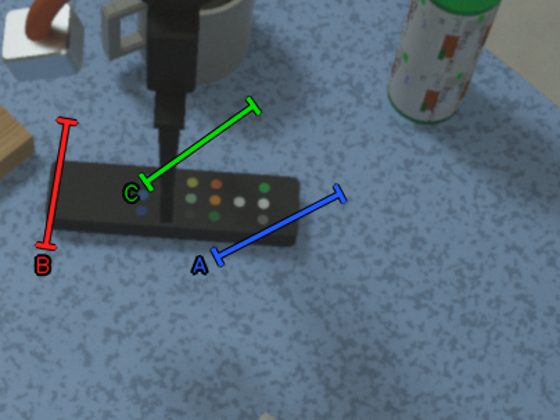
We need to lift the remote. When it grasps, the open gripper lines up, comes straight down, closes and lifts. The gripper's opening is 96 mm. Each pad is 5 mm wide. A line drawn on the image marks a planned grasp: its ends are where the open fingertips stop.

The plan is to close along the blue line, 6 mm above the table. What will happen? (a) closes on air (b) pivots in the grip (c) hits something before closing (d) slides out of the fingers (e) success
d
